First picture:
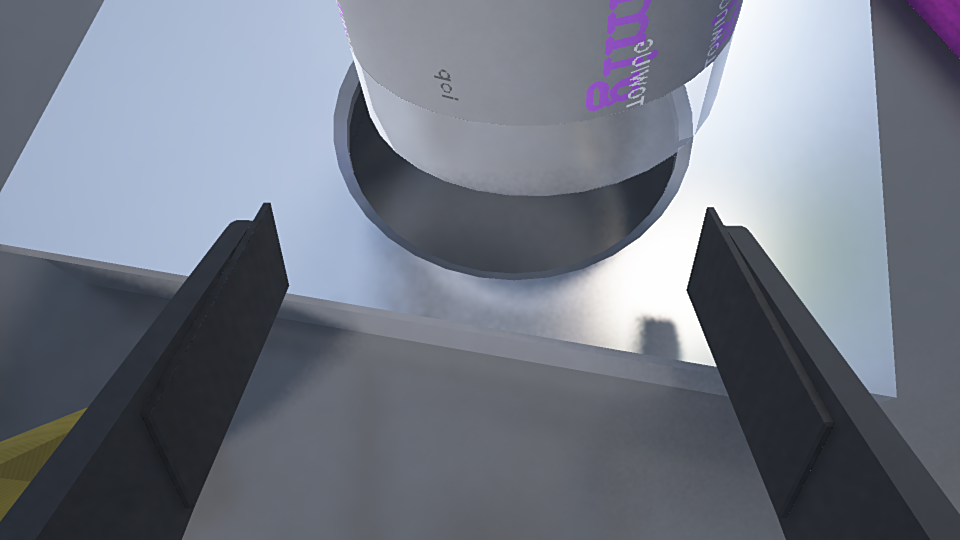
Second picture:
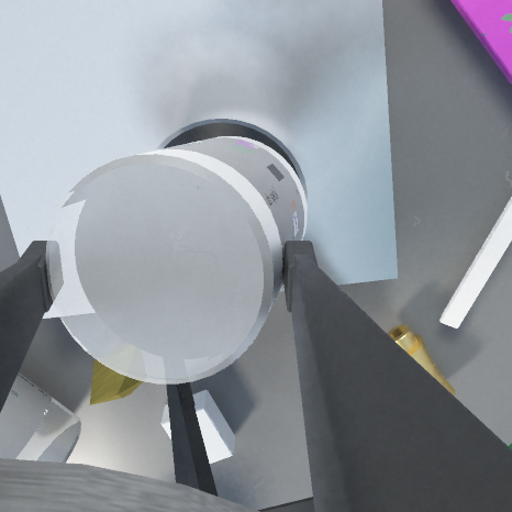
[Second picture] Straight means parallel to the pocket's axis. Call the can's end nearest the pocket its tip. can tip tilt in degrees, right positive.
10
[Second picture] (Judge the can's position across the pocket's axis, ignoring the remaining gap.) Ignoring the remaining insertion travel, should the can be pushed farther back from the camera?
Yes.
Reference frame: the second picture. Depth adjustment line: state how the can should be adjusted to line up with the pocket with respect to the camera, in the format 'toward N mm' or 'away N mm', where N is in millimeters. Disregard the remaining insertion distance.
away 0.9 mm
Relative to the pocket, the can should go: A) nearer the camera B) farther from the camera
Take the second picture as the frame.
B
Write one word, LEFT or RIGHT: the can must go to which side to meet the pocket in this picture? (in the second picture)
LEFT
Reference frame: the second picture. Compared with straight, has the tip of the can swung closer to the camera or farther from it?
farther
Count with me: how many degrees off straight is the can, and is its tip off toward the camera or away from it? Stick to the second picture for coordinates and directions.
10 degrees, away from the camera.
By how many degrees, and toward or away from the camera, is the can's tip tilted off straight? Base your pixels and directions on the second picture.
10 degrees, away from the camera.
